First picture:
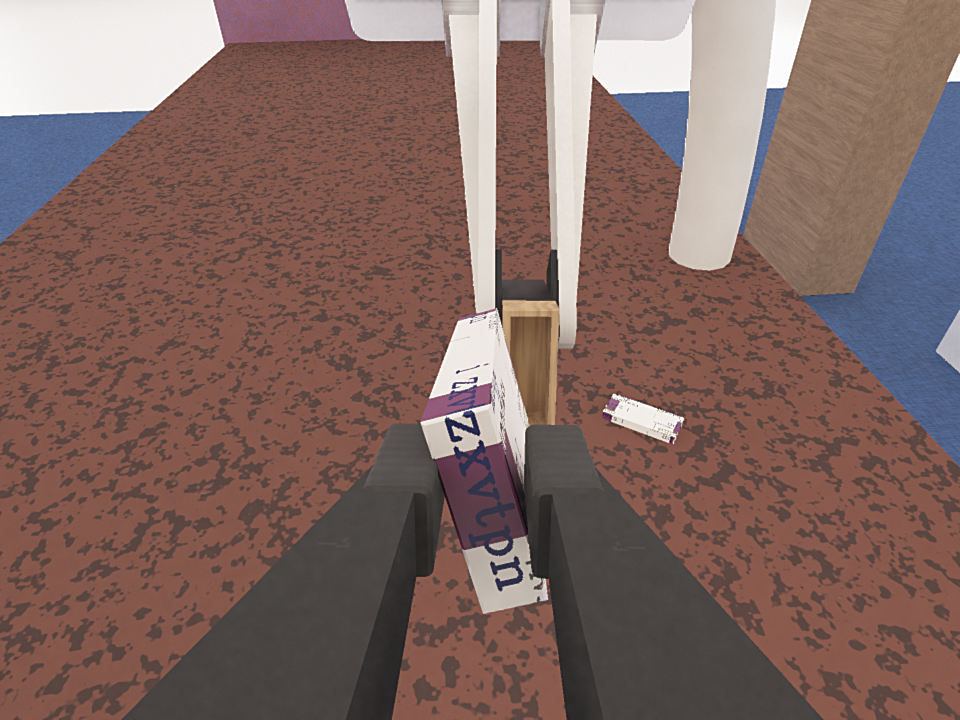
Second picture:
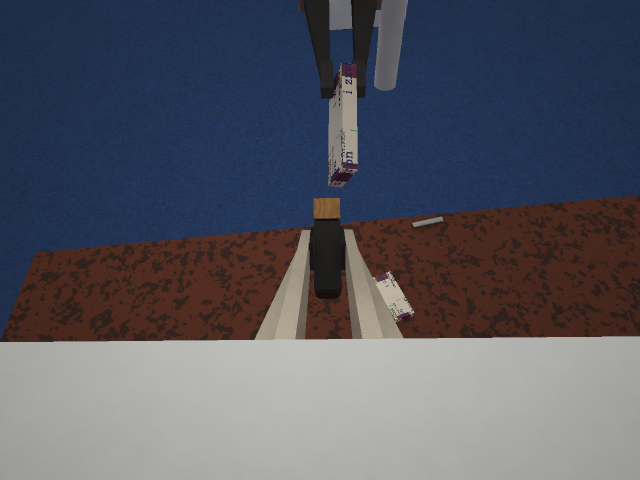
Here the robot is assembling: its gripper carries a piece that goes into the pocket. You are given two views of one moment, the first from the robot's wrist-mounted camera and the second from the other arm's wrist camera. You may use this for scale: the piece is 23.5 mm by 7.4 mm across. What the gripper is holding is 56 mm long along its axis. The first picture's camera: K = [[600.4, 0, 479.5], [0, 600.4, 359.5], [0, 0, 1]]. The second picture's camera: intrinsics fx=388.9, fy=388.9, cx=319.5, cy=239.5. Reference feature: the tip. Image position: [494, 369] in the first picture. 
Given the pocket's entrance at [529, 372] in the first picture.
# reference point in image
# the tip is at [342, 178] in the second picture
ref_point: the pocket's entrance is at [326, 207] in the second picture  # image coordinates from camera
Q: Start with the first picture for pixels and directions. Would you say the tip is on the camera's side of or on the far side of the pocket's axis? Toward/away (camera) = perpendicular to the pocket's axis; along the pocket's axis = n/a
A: Camera's side
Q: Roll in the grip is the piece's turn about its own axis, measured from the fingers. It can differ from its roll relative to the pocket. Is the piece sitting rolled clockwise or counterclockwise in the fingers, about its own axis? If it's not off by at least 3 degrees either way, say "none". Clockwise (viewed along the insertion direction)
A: Counterclockwise
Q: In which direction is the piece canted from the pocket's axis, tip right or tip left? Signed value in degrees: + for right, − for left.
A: 1
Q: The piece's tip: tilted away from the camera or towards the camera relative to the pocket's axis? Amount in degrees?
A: Away, 1 degree
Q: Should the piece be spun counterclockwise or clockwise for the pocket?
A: Clockwise
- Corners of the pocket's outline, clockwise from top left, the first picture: [510, 316], [551, 316], [547, 424], [508, 424]
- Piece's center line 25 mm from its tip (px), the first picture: [492, 413]
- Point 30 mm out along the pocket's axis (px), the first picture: [540, 424]
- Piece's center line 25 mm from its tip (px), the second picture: [342, 132]
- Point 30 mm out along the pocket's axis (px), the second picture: [326, 152]
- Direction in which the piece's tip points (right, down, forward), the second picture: [-0.01, 0.97, -0.22]
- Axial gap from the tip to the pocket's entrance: 13.3 mm
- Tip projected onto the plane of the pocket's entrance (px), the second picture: [343, 204]
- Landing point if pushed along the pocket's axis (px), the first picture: [494, 351]
